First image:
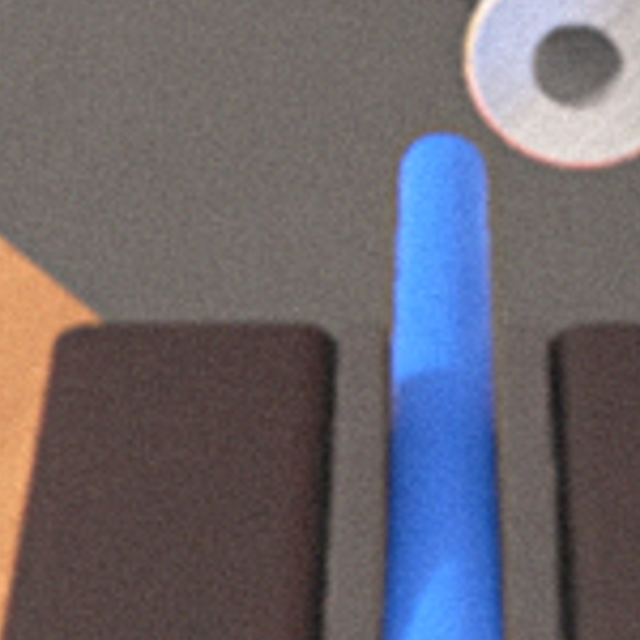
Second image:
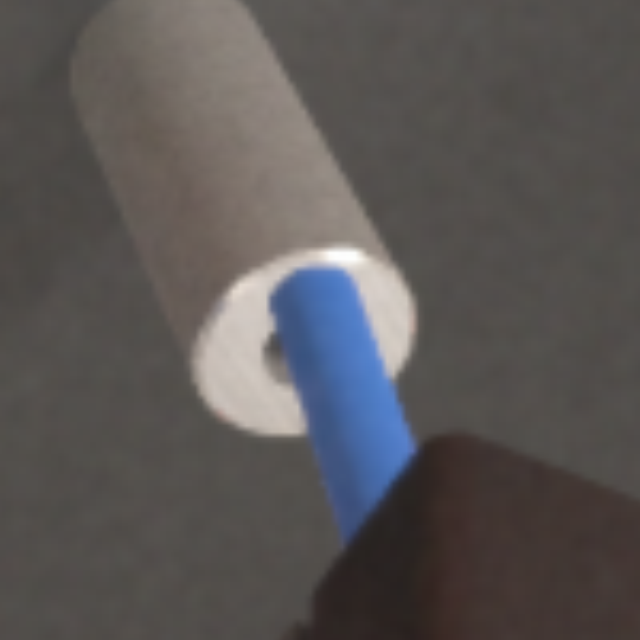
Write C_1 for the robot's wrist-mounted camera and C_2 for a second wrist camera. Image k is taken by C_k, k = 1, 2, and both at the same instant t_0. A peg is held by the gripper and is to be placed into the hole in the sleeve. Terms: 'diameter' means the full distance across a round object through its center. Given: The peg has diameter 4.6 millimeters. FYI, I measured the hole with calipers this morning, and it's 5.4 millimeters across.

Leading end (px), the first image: [443, 170]
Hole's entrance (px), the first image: [576, 66]
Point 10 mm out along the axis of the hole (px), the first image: [554, 138]
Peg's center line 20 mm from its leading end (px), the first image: [443, 346]
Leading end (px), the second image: [311, 292]
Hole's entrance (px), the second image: [308, 349]
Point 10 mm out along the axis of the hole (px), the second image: [365, 463]
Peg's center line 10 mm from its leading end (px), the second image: [360, 438]
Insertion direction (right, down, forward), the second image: [-0.34, -0.61, 0.71]
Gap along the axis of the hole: 5 mm
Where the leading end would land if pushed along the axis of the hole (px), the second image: [281, 235]
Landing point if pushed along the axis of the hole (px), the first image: [459, 132]

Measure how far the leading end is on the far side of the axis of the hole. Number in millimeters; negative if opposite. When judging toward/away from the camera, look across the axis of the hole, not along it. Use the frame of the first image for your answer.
+6

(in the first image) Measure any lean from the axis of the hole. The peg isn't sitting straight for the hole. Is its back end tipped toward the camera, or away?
Toward

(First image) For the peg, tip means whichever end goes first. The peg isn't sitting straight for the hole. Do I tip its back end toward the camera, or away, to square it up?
Away

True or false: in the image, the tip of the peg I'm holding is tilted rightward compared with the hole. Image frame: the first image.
False

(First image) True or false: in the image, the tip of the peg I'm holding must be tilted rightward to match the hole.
True

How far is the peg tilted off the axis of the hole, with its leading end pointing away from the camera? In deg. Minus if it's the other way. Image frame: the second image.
-7

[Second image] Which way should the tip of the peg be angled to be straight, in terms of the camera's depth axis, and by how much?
Away from the camera, 7°
